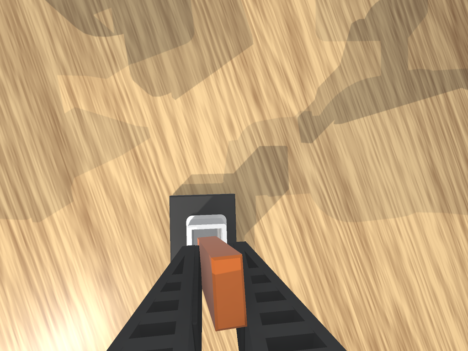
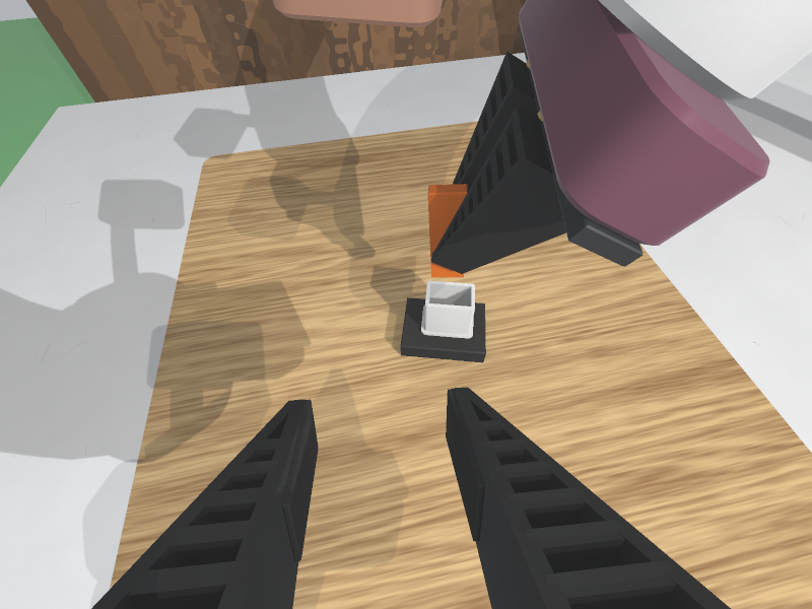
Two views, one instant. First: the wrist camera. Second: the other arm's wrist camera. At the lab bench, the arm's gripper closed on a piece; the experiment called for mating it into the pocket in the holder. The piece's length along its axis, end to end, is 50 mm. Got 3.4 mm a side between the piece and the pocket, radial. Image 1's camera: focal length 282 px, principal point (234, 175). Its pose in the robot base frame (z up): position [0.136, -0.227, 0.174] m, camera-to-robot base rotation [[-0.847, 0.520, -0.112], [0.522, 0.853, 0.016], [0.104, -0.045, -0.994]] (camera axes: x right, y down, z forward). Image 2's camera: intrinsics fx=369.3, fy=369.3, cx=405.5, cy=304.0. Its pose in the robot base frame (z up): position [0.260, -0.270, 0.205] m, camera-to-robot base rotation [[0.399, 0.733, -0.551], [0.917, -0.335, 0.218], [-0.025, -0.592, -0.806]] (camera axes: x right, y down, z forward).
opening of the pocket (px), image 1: (207, 254)
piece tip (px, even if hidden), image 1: (207, 257)
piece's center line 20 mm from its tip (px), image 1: (213, 267)
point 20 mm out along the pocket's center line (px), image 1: (208, 265)
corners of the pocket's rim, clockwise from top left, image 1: (191, 229), (222, 228), (223, 278), (192, 280)
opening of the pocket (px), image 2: (450, 294)
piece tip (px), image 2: (447, 273)
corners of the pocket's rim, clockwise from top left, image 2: (430, 283), (471, 286), (471, 306), (428, 303)
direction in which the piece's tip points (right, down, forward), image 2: [0.08, 0.67, 0.74]
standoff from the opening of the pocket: 18.2 mm
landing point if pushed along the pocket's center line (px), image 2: (445, 294)
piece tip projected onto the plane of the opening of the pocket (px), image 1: (207, 248)

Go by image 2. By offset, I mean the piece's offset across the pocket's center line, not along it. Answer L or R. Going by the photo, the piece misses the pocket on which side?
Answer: L

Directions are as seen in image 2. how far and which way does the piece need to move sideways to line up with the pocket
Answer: 2.8 mm right

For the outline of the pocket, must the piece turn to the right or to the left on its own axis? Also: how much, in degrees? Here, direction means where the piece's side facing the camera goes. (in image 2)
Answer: 2° left

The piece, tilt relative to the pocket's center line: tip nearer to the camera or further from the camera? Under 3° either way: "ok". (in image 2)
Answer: nearer

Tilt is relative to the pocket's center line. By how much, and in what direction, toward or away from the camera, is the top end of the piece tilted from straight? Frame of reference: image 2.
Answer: 5° away from the camera
